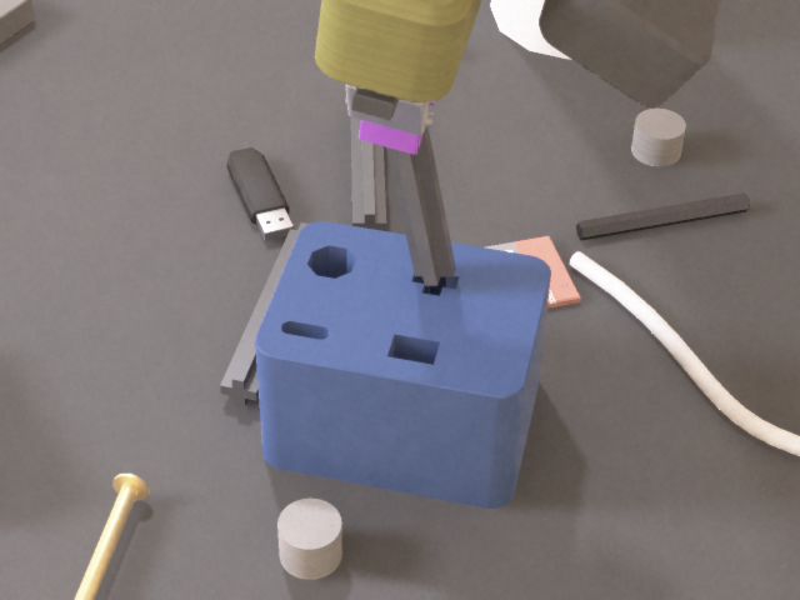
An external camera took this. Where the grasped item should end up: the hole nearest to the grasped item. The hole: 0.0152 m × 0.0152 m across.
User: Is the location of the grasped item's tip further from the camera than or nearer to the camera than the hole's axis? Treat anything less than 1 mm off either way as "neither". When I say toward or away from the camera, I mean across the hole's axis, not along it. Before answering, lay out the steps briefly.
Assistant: Bottom at (435, 272), hole at (435, 279)
Gap along the axis ≈ 3.1 mm
Pushed straight in, it lands at (435, 279)
Its miss has a component of 0.1 px further from the camera
Scale that way ≈ 2.05 px/mm
Offset = 0.1 / 2.05 = 0.0 mm
=> neither

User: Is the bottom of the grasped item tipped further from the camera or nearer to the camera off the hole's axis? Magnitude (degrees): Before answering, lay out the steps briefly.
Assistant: Bottom at (435, 272)
30 mm back along its center line: (420, 200)
If it were straight, that would be at (438, 204)
The difference has a component of 4.4 px further from the camera
At about 2.03 px/mm, that's 4.4 / 2.03 = 2.2 mm
Its back end leans asin(2.2 / 30) = 4° that way, so its bottom points nearer to the camera
=> nearer, 4°

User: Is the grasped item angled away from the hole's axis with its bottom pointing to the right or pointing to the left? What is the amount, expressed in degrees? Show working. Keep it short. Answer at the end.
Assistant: Bottom at (435, 272)
30 mm back along its center line: (420, 200)
If it were straight, that would be at (438, 204)
The difference has a component of 18.2 px to the left
At about 3.12 px/mm, that's 18.2 / 3.12 = 5.8 mm
Its back end leans asin(5.8 / 30) = 11° that way, so its bottom points to the right
=> right, 11°

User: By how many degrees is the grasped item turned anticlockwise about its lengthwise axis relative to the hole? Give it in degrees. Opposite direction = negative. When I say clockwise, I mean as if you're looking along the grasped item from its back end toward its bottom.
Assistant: -1

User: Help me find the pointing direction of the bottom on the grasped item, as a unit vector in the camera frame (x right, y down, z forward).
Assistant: [0.18, 0.76, 0.63]
